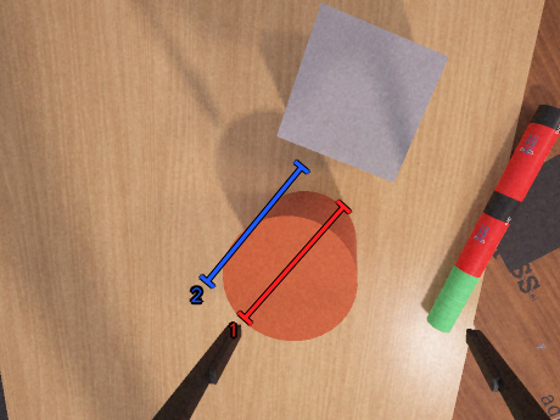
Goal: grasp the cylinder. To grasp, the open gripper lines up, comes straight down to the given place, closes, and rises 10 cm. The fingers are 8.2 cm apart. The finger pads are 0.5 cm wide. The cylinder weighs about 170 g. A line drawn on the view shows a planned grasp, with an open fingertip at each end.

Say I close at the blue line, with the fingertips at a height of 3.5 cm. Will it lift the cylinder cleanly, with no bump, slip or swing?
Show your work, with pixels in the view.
Open fingertips: (207, 281) and (301, 167)
Way in: clear.
The fingers overlap it by 2.5 cm from their tips.
They only catch its edge, so the first finger pushes it aside.
Answer: No.
